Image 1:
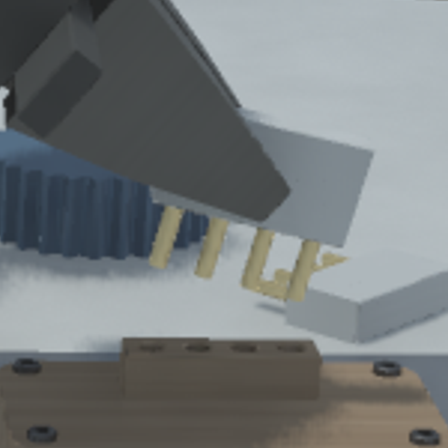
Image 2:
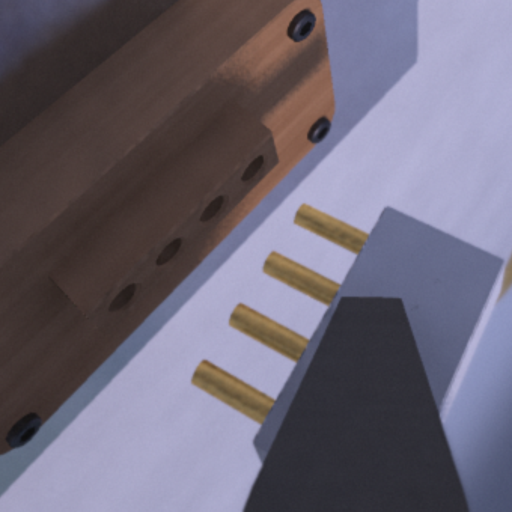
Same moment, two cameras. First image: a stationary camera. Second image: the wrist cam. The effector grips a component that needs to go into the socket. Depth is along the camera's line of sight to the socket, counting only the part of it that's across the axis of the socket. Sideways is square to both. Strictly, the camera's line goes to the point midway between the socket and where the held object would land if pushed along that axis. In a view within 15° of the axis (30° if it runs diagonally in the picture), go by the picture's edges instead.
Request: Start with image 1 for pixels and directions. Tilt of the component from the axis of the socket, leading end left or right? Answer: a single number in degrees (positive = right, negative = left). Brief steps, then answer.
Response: Leading end at x=225, y=281
20 mm back along its center line: x=260, y=171
If it were straight, that would be at x=234, y=169
The difference has a component of 25.8 px right
At about 6.05 px/mm, that's 25.8 / 6.05 = 4.3 mm
Its rear end leans asin(4.3 / 20) = 12° that way, so its leading end points left
Answer: -12

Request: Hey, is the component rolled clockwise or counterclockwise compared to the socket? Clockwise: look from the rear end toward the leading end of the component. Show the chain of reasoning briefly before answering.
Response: Across its leading end, its midline runs from x=149, y=263 to x=301, y=300
Matched to the socket, that would run from x=150, y=264 to x=300, y=298
So it's rolled about 4° clockwise
Answer: Clockwise

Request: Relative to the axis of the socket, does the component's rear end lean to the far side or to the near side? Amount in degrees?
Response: 4 degrees to the far side
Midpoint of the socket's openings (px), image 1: x=220, y=346
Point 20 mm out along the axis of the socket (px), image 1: x=229, y=236
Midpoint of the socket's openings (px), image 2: x=192, y=231
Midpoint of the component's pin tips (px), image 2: x=252, y=287
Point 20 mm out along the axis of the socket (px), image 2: x=297, y=328
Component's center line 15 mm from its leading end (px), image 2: x=351, y=340
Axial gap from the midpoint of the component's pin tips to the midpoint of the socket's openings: 11.9 mm
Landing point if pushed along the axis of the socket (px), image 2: x=192, y=232
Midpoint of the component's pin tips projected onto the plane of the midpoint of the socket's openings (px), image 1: x=220, y=346

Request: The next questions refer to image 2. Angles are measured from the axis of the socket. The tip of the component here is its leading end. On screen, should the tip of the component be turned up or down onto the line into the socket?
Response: up

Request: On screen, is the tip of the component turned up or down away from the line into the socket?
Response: down
